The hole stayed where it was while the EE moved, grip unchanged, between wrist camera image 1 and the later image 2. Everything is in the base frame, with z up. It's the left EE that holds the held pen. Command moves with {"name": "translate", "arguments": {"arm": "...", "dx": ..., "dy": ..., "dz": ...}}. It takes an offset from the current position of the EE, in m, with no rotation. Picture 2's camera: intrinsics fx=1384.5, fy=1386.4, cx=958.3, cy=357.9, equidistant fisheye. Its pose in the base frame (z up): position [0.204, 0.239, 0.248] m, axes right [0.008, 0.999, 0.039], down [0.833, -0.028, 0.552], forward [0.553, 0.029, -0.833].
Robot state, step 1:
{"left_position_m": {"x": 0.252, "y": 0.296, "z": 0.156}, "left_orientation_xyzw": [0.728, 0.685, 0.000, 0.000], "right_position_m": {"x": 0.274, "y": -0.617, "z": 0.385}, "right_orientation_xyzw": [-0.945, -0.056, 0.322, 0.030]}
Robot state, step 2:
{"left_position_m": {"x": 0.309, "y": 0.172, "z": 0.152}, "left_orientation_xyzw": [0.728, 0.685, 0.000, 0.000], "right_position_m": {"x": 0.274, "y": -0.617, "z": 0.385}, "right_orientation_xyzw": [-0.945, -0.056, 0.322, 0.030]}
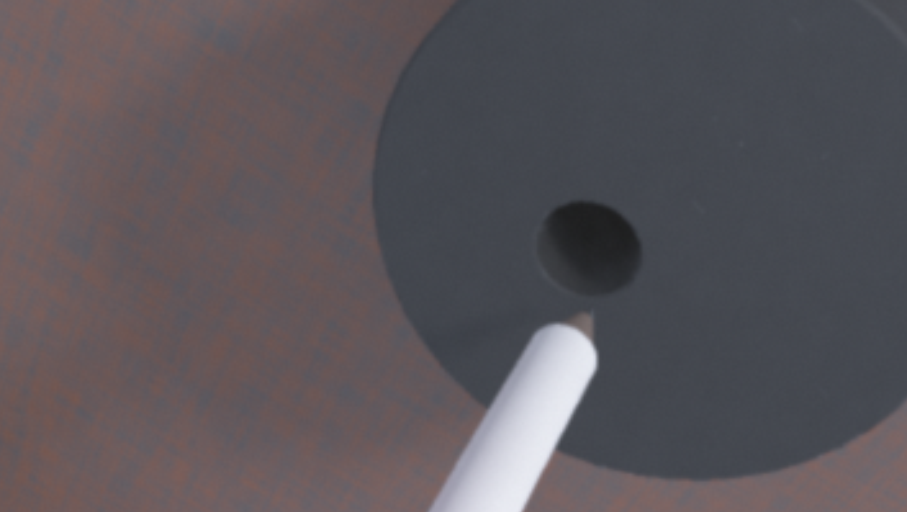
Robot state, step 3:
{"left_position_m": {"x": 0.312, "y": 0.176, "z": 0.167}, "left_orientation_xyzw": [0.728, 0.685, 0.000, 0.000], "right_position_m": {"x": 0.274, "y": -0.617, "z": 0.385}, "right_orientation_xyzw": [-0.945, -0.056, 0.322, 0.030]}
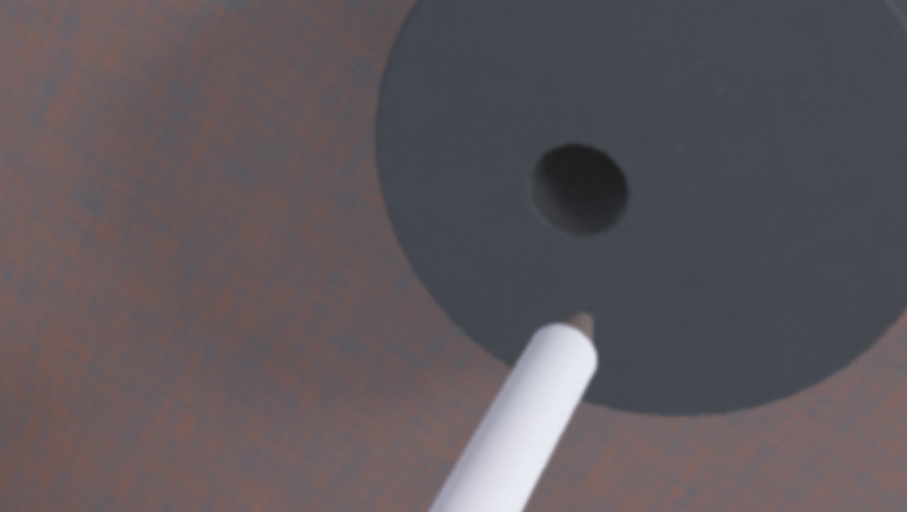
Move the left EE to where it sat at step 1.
{"name": "translate", "arguments": {"arm": "left", "dx": -0.060, "dy": 0.120, "dz": -0.011}}

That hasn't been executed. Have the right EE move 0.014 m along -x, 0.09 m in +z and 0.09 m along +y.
{"name": "translate", "arguments": {"arm": "right", "dx": -0.014, "dy": 0.090, "dz": 0.090}}
